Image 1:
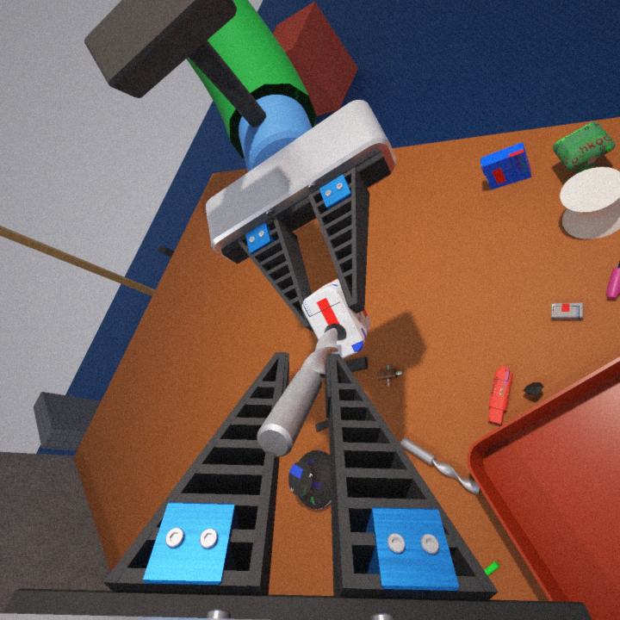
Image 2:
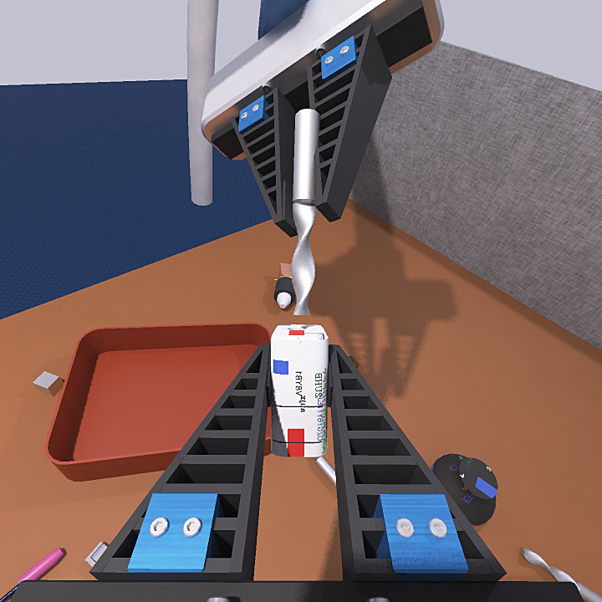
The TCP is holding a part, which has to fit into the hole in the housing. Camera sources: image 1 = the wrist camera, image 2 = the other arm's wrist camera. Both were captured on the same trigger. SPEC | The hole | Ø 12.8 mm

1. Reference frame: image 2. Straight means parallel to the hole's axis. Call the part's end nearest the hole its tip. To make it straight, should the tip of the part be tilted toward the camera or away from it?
The tip should be tilted 2° away from the camera.
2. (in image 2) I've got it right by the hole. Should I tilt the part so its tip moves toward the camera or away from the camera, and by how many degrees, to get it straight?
Tip away from the camera, 2°
